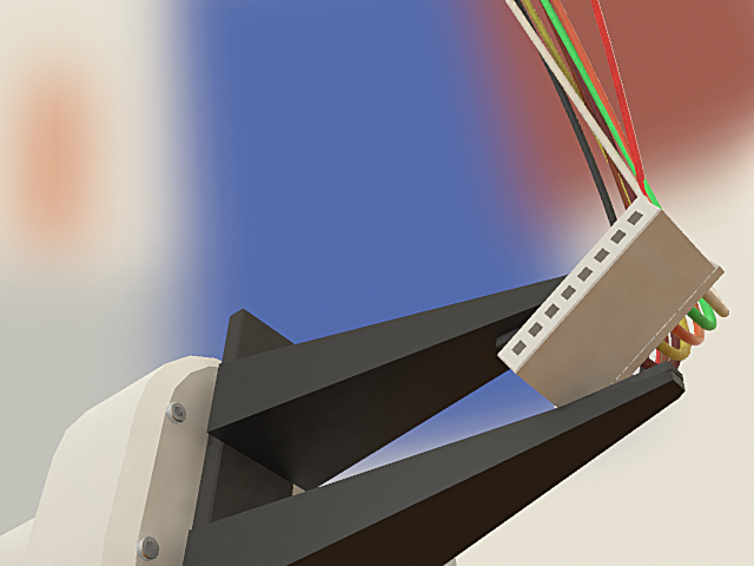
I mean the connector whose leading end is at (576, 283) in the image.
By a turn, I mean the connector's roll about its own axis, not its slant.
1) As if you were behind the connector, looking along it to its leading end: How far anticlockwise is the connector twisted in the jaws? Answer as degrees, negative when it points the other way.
-32

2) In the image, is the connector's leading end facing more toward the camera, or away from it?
toward

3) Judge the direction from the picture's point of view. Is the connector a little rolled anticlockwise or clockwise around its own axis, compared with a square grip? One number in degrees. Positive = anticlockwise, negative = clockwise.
32

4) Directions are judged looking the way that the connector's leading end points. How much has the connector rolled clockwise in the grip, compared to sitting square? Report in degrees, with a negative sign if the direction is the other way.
32

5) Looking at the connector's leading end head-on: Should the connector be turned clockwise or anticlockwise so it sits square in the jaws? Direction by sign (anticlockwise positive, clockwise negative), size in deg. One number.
-32
